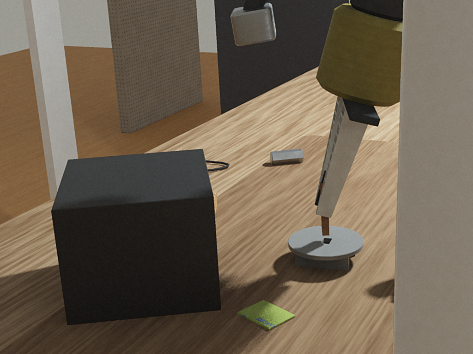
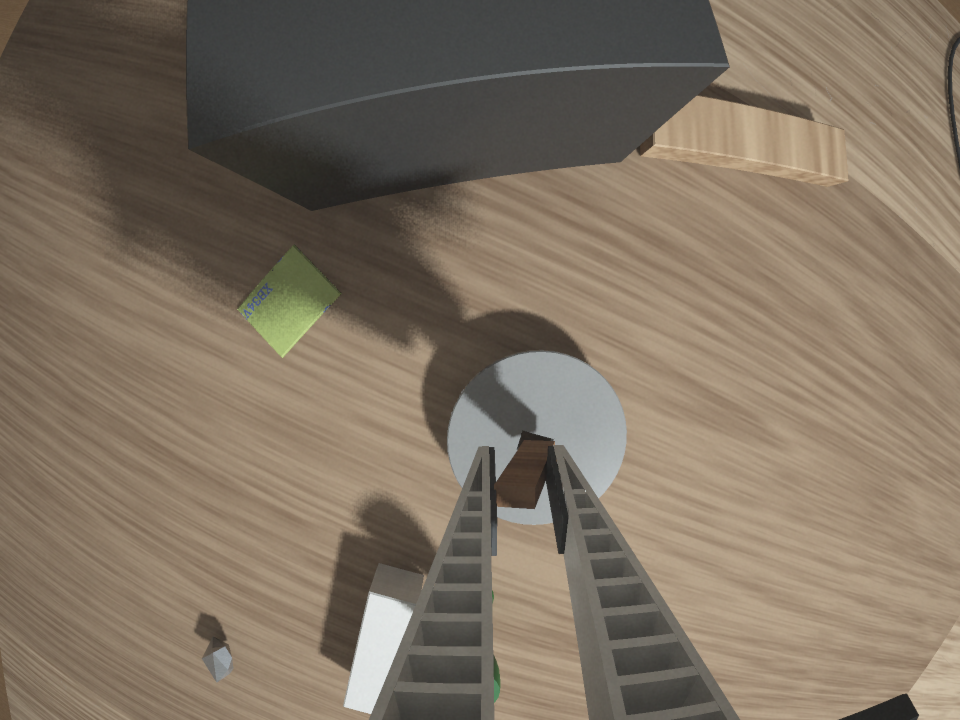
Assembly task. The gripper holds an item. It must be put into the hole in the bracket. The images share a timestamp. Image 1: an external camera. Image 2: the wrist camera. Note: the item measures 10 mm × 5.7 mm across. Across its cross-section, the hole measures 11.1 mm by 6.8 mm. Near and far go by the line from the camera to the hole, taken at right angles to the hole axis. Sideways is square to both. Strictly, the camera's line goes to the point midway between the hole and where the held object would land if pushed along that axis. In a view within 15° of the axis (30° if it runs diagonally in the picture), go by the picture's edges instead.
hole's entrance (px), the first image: (326, 240)
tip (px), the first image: (325, 231)
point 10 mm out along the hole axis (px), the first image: (326, 229)
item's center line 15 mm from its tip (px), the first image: (325, 217)
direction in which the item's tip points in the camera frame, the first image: [0.09, 0.83, 0.55]
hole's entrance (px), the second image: (535, 444)
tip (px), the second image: (539, 449)
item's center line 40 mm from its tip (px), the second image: (518, 489)
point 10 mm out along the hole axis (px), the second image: (538, 452)
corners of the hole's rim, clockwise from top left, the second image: (522, 430), (553, 439), (547, 457), (516, 449)
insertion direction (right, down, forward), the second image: [-0.01, -0.12, 0.99]
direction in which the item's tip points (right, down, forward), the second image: [0.24, -0.09, 0.97]
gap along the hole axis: 8.0 mm
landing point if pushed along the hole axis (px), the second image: (536, 442)
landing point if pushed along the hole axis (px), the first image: (325, 240)
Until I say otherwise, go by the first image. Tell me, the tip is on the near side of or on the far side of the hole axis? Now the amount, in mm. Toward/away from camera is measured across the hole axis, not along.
far side, 0.4 mm
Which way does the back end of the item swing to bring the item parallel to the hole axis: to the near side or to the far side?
far side
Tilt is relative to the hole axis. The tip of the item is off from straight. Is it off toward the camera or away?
away
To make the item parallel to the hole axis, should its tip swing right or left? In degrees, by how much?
left, 1°
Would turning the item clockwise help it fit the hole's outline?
Yes.
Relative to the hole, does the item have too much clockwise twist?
No.
